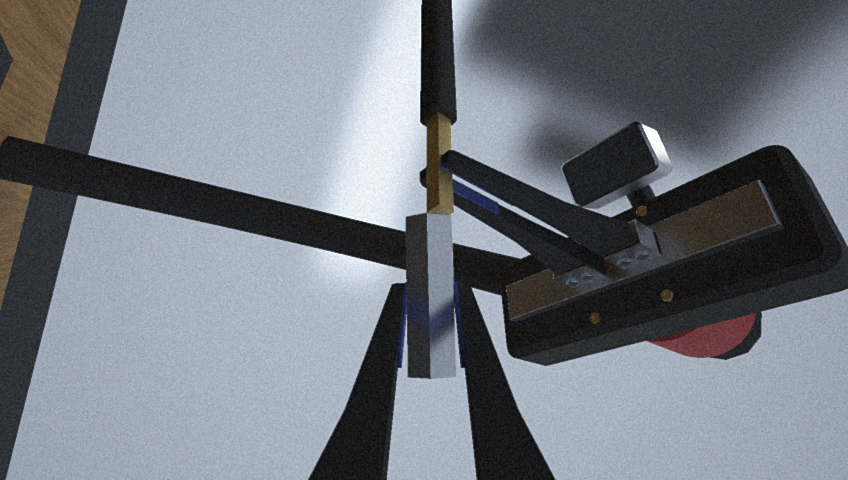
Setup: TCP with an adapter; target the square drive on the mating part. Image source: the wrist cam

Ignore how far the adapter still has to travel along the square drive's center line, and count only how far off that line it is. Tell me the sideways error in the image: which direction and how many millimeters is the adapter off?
Left, 3 mm
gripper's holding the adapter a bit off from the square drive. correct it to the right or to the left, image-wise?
to the right
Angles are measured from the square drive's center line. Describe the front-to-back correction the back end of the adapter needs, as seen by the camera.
Leaning toward the camera
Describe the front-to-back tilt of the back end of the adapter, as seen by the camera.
Leaning away from the camera
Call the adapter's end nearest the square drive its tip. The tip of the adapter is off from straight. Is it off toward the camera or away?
toward
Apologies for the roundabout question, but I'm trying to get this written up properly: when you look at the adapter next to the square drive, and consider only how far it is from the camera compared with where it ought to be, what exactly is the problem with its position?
It's too close to the camera
